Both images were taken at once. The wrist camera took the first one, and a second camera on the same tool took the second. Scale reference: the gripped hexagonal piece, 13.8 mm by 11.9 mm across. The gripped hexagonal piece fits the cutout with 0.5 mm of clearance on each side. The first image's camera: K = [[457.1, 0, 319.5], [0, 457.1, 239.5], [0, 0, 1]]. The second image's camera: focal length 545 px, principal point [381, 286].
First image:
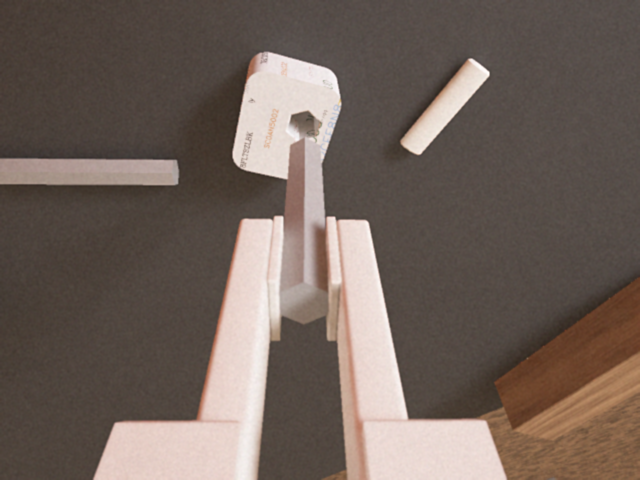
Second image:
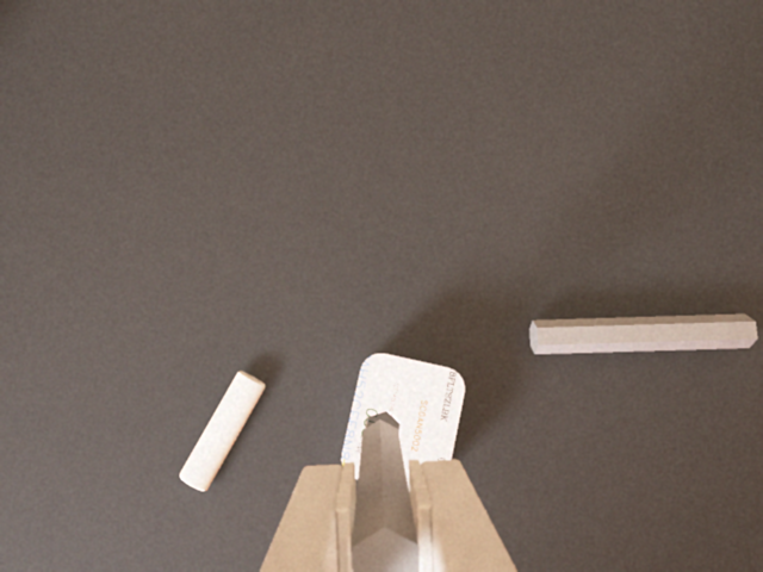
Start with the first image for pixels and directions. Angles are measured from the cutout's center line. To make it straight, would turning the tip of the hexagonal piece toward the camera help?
Yes
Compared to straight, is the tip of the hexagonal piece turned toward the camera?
No
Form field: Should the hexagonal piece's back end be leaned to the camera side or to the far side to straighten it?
The back end should be leaned 6.4° to the far side.
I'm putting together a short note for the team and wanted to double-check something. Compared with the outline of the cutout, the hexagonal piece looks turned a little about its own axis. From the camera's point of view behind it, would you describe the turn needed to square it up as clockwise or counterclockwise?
Clockwise
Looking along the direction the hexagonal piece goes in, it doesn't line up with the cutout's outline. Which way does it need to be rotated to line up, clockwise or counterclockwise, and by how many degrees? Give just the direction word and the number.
clockwise 14.7
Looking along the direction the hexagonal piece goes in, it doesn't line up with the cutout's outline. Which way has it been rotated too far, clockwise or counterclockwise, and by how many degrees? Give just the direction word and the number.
counterclockwise 14.7
